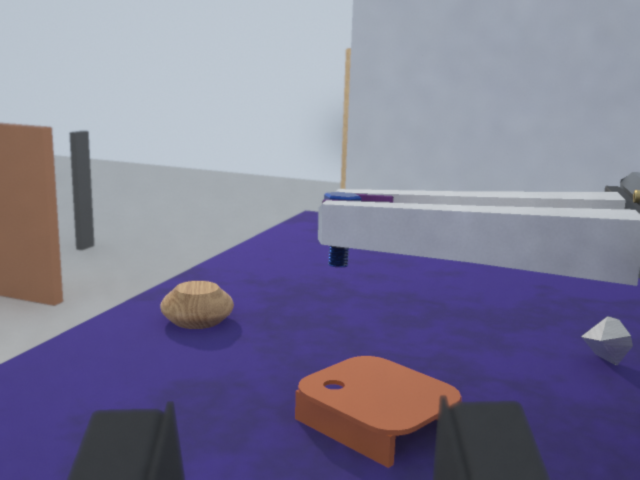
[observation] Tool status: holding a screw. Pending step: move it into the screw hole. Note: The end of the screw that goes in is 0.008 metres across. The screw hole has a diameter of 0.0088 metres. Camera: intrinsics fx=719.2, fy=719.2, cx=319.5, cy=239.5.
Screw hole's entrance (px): (333, 384)
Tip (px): (338, 265)
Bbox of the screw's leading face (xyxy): [328, 262, 348, 267]
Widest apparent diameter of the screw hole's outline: 22 px
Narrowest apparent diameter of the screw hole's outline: 10 px
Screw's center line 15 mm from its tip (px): (340, 226)
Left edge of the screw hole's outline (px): (323, 384)
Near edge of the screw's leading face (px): (337, 267)
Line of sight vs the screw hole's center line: 64.0°
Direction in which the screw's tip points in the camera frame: [-0.06, 0.98, 0.21]
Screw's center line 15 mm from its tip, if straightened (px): (339, 227)
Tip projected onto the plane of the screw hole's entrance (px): (333, 386)

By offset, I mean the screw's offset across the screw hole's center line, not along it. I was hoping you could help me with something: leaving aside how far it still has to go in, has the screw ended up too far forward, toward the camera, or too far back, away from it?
forward

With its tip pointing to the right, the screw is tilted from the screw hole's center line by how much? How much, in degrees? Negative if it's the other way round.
-1.6
